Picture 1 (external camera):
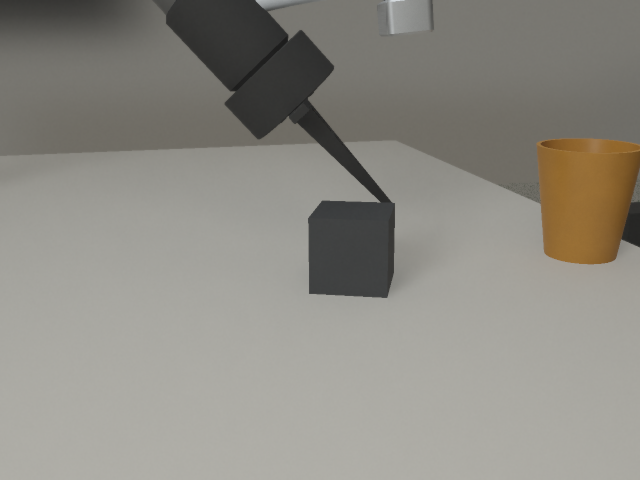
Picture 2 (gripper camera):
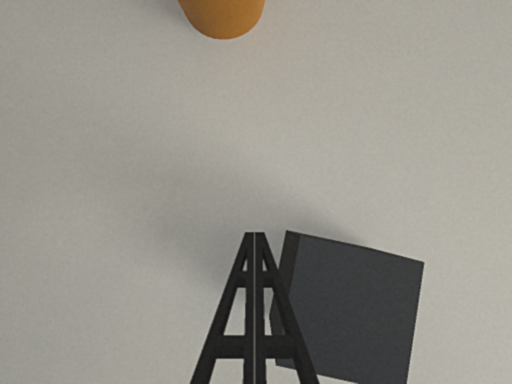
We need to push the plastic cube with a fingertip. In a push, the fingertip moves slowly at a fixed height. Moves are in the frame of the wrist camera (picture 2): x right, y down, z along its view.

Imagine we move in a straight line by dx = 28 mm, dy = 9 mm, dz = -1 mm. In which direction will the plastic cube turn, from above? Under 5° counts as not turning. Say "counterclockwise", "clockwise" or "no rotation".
clockwise
